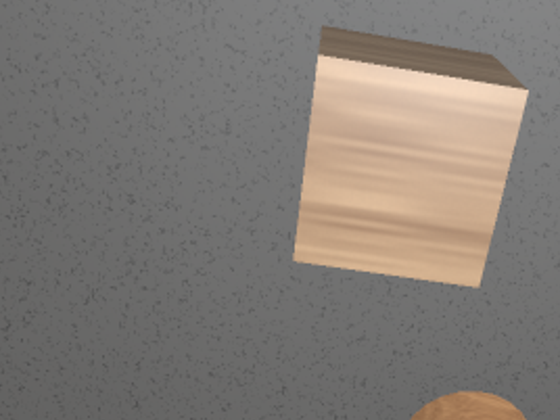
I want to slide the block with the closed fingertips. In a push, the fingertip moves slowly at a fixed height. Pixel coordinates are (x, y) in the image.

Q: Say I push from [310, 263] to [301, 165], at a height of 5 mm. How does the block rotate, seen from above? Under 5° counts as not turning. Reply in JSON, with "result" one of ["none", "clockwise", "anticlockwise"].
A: {"result": "clockwise"}
